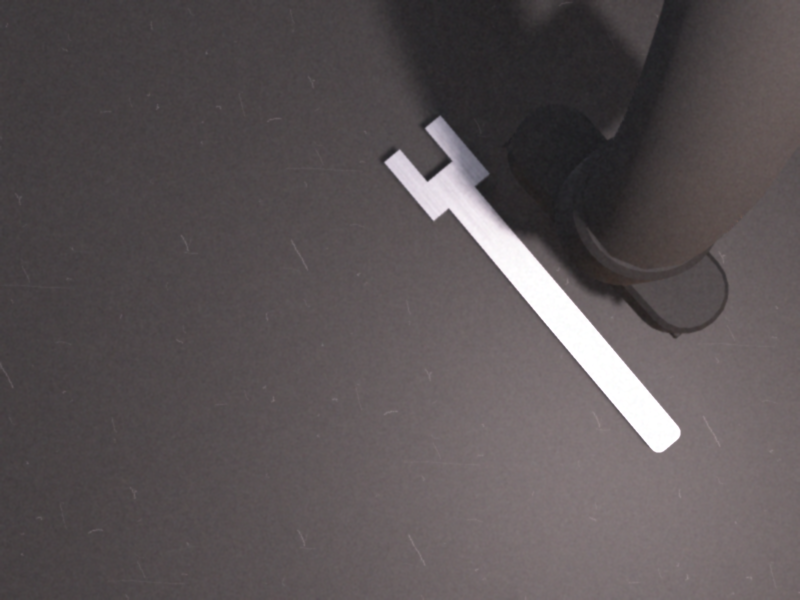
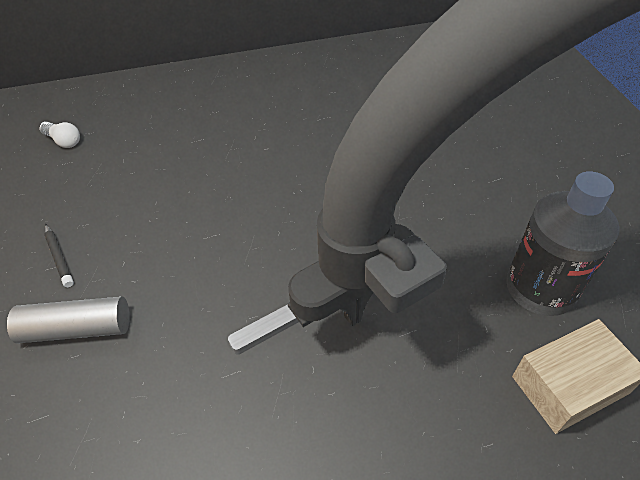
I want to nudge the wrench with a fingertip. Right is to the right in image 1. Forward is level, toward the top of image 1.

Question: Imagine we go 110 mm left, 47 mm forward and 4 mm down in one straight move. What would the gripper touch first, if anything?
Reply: The wrench
